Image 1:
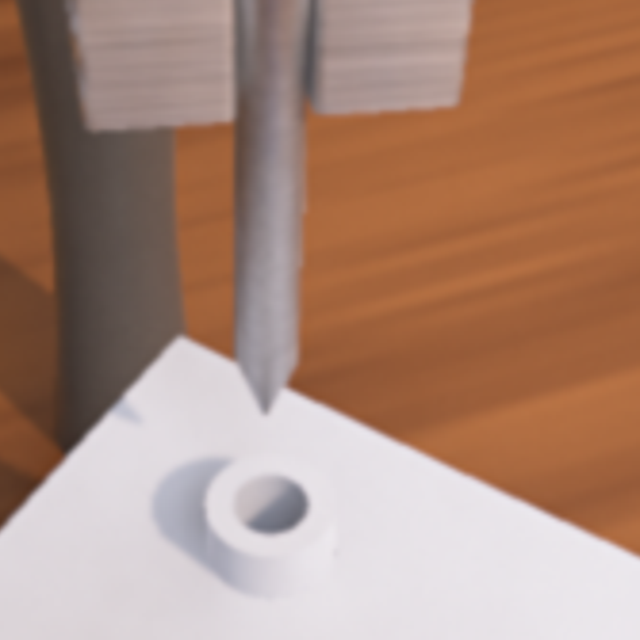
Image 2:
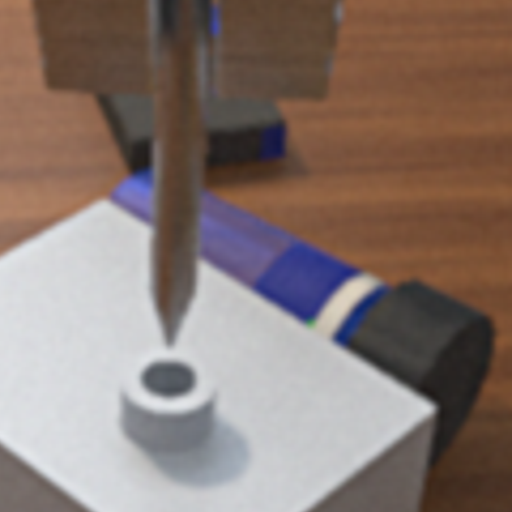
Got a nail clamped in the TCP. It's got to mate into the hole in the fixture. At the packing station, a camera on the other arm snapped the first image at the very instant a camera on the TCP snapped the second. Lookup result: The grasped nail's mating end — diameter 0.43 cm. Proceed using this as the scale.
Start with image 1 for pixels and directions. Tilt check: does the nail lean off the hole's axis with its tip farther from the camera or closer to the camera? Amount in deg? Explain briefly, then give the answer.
If it were straight, the nail would be seen about 39° from end-on
It's seen about 37° from end-on
Its upper end leans 39 - 37 = 2° closer to the camera, so its tip points farther from the camera
Final answer: farther, 2°

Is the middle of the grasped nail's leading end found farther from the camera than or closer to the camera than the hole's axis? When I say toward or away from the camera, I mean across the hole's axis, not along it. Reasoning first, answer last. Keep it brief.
Image 1: tip at (265,411), hole at (270,504)
Image 2: tip at (169,346), hole at (168,378)
Let g be the gap along the axis, d the offset away from image 1's camera, and s the offset to the right in image 1
s ≈ -0.4 mm
In image 1 it looks 6.5 mm out along the axis: 0.6 g + 0.8 d = 6.5
In image 2 it looks 2.9 mm out along the axis: 0.74 g - 0.66 d + 0.11 s = 2.9
Solving: g = 6.7 mm, d = 3.1 mm
Final answer: farther

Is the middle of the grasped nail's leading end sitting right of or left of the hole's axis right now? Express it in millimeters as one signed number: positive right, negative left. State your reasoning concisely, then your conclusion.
Tip at (265,411), hole at (270,504)
Gap along the axis ≈ 6.7 mm
Pushed straight in, it lands at (265,470)
Its miss has a component of 5.6 px left
Scale that way ≈ 14.1 px/mm
Offset = 5.6 / 14.1 = 0.4 mm
Final answer: -0.4
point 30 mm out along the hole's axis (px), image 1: (272,207)
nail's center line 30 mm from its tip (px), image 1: (270,110)
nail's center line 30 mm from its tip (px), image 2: (185,53)
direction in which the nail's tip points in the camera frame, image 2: [-0.07, 0.80, 0.60]
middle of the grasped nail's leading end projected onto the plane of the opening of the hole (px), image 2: (166,401)

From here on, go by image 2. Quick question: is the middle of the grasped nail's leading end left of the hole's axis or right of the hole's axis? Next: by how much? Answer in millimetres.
left, 0.1 mm

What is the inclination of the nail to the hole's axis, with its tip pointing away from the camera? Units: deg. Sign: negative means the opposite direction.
-3

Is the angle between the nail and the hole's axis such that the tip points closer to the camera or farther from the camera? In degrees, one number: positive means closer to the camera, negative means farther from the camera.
3
